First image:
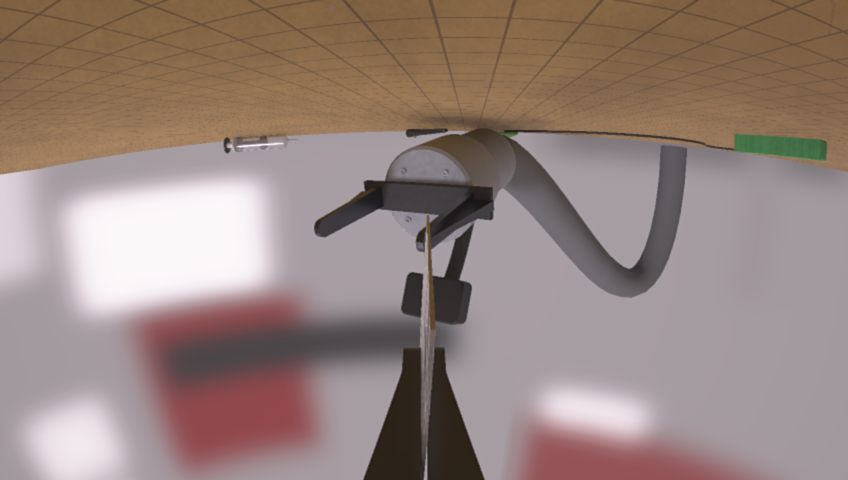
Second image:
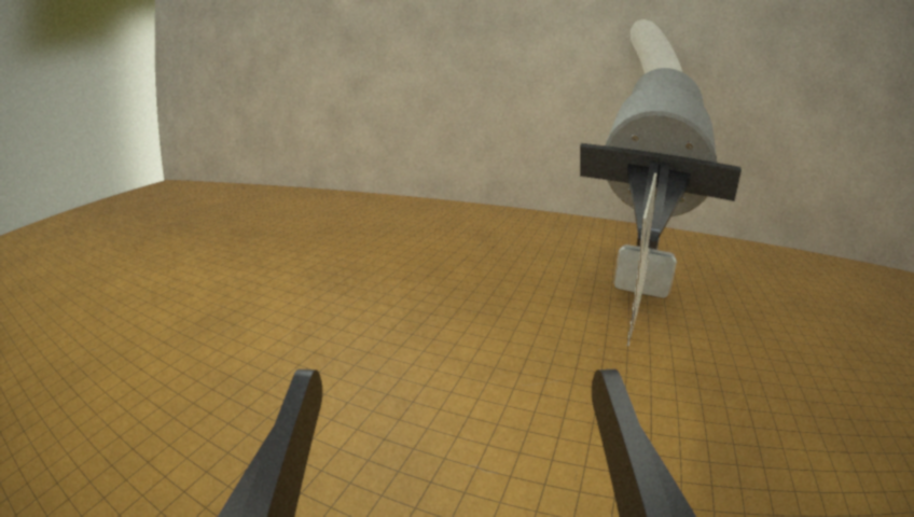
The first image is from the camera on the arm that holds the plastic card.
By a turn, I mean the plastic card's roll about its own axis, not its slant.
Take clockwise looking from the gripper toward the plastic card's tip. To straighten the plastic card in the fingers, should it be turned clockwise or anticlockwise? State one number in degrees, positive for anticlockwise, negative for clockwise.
3
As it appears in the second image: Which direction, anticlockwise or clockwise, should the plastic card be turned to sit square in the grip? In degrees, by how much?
Clockwise, 3 degrees
